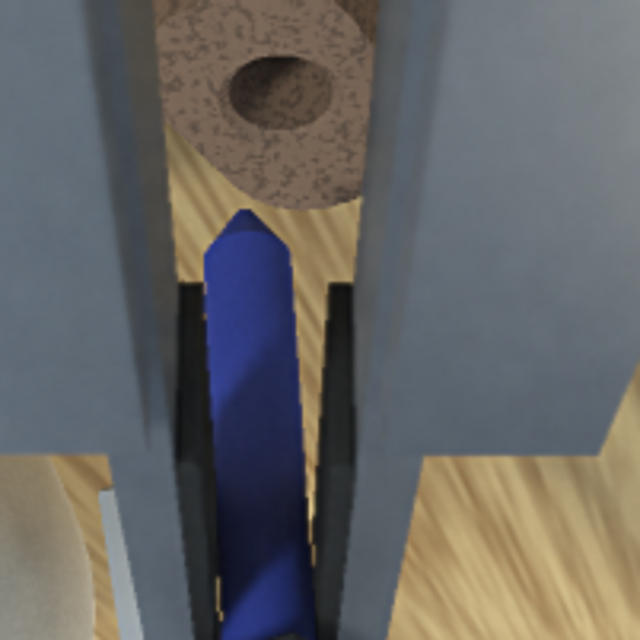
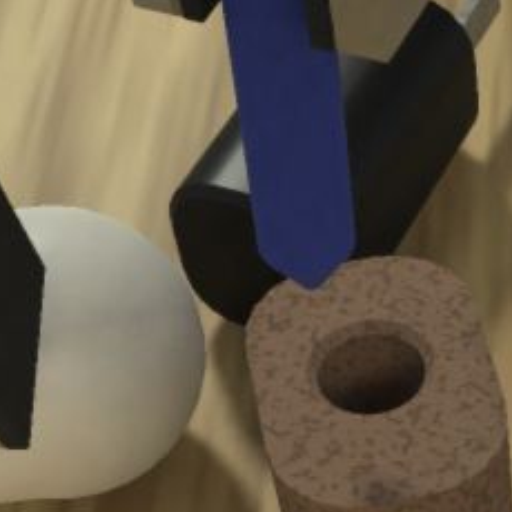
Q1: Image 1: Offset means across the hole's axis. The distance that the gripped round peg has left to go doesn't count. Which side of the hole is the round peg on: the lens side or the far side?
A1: the far side
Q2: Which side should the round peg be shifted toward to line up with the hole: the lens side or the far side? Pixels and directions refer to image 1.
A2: the lens side
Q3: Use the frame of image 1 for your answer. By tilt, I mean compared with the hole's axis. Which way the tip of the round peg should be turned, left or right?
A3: It should be turned to the right.
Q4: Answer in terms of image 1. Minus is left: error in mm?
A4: -4.0 mm
